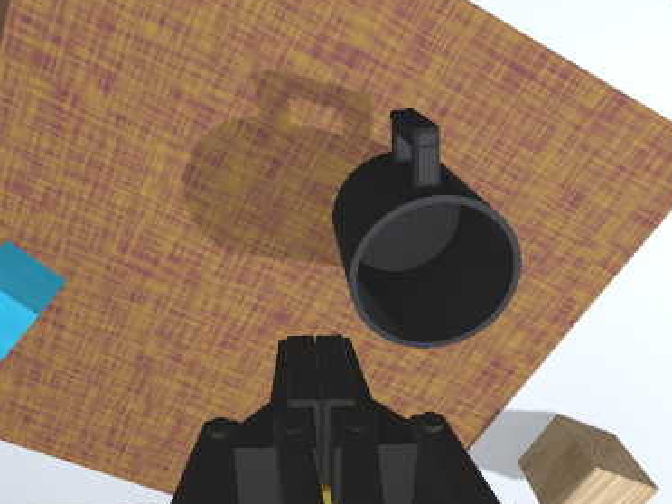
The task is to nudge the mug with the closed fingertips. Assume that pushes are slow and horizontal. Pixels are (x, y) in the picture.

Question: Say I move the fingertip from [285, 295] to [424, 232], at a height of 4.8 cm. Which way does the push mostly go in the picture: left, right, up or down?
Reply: right

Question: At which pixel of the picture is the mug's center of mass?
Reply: [410, 227]

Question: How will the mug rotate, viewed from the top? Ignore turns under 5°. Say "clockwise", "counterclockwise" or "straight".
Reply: straight
